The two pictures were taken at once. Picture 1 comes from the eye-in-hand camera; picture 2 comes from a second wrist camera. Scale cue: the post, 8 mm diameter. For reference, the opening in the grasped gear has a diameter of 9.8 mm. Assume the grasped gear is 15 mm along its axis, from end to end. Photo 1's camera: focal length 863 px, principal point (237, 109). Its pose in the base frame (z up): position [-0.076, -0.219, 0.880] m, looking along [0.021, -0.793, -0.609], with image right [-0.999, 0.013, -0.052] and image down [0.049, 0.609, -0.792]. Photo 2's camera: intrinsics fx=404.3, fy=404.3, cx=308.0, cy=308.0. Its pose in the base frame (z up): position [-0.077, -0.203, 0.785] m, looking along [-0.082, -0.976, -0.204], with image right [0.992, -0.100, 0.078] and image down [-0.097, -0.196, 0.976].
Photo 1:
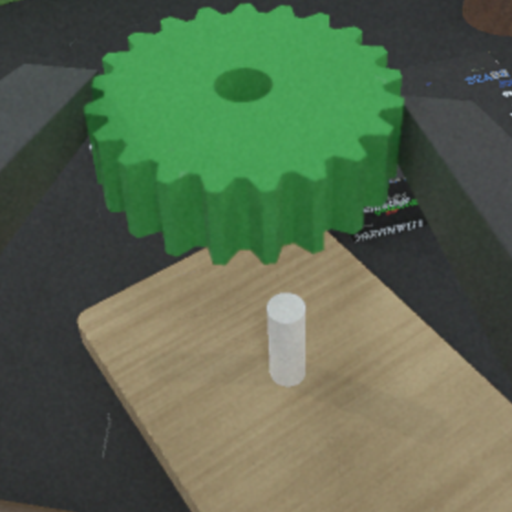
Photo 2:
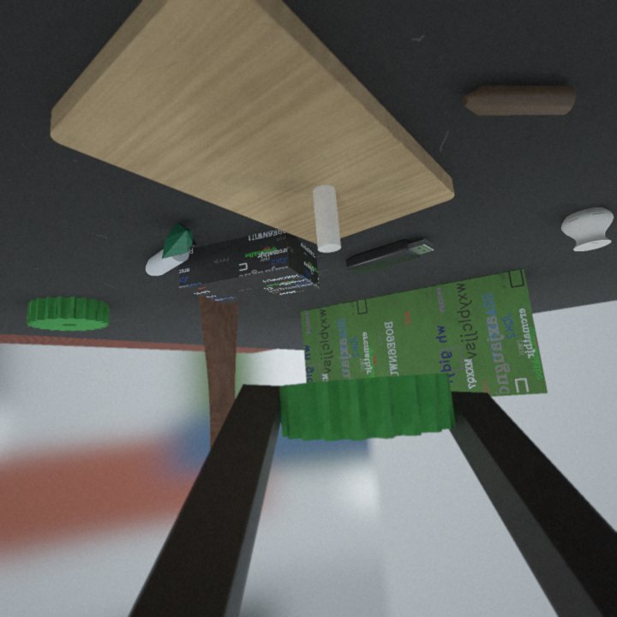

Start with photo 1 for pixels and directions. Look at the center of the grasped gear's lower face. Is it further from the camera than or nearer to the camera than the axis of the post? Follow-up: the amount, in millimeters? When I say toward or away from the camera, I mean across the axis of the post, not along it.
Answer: Nearer, 3.6 mm
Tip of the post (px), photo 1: (286, 307)
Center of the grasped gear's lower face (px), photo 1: (246, 154)
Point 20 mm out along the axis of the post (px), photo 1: (284, 241)
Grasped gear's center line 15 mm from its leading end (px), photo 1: (243, 85)
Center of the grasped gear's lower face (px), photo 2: (361, 379)
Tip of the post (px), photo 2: (329, 248)
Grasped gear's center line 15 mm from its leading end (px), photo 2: (366, 429)
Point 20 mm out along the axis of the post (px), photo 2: (334, 304)
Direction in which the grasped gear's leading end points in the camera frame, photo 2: [-0.07, -0.98, 0.20]
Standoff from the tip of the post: 45.8 mm
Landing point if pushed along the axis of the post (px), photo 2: (347, 242)
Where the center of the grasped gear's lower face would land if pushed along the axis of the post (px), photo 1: (256, 322)
